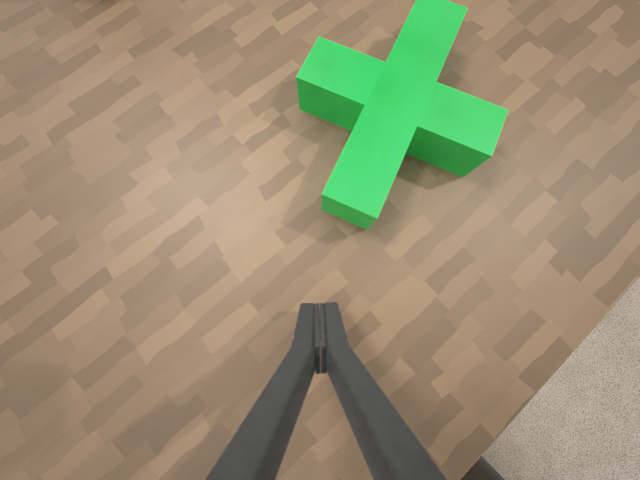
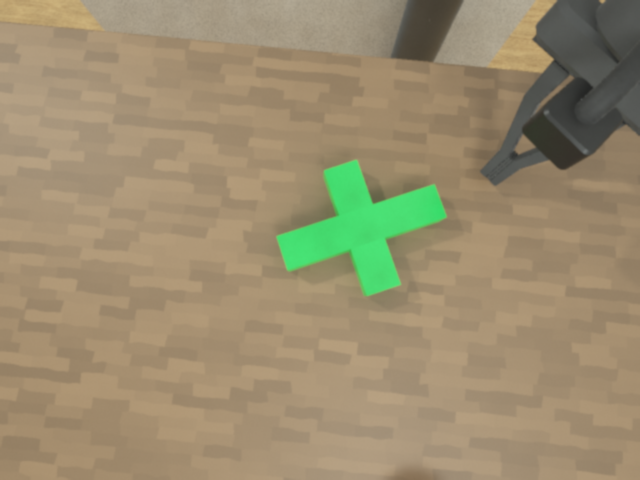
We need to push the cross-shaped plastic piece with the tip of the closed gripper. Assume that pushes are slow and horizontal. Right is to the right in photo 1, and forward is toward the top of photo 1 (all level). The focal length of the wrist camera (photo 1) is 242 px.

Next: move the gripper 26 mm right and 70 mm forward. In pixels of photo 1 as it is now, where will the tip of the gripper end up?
(368, 179)

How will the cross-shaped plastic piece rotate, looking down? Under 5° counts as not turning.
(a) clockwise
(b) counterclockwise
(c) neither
c
